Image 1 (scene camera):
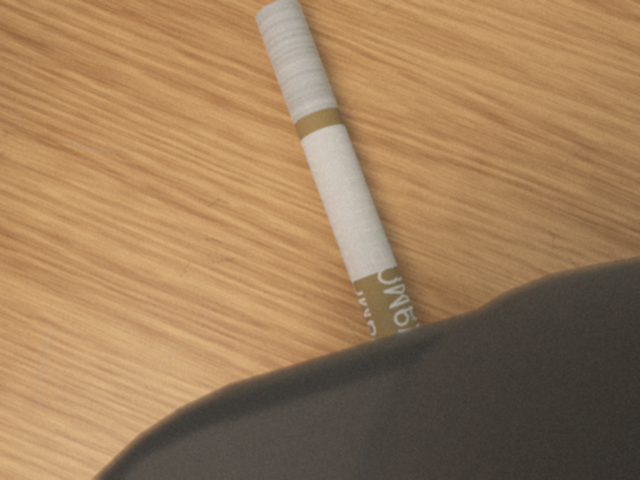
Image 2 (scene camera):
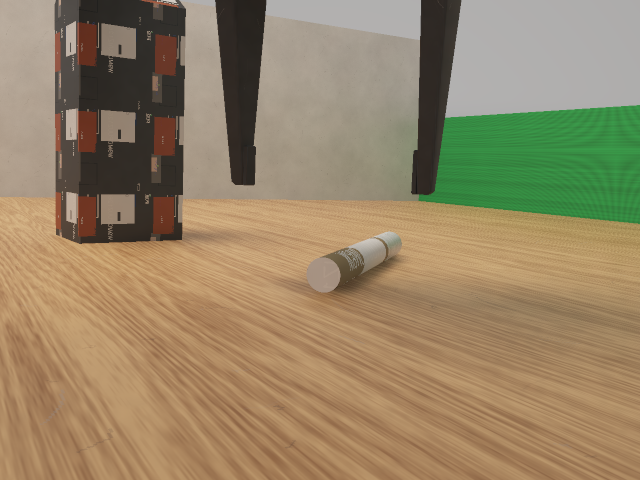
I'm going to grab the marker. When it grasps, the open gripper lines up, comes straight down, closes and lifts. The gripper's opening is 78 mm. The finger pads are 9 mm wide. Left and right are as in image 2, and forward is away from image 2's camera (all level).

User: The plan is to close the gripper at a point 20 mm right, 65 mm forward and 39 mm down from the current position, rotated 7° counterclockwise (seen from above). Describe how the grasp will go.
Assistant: It's held firmly, and lifts cleanly.
